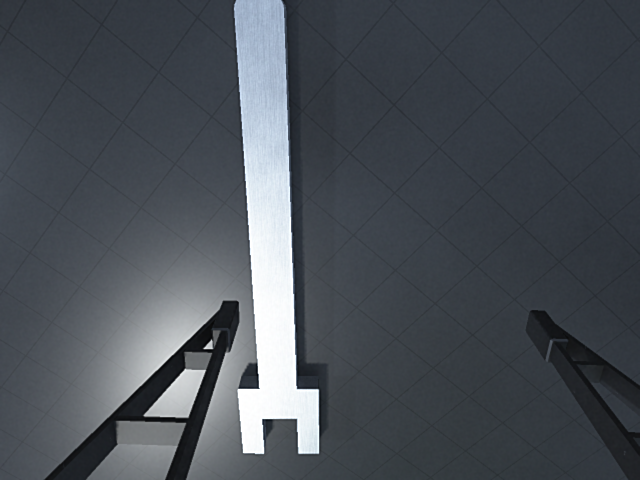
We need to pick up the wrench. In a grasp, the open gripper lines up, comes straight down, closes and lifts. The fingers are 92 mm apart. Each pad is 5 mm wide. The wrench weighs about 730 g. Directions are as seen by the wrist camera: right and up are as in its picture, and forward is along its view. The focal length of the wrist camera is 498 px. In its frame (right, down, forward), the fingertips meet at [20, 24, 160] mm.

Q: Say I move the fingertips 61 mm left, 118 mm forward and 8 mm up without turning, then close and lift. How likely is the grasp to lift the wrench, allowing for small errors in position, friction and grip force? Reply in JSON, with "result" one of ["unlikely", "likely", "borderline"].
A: {"result": "borderline"}
